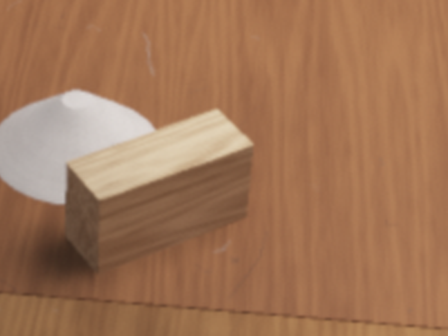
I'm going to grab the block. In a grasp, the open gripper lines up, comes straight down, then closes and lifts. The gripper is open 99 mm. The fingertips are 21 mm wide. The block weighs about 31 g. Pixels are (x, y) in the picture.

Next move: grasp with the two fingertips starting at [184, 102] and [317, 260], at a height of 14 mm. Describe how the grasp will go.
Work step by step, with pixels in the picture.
Way in: clear.
The fingers overlap it by 21 mm from their tips.
Width at the pads: 23 mm
Once gripped, the pads press on it head-on.
Weight: about 31 g
Center of mass: [158, 190], 30 mm horizontally from the middle of where it's gripped
The pads can hold that.
Answer: It's held firmly, and lifts cleanly.
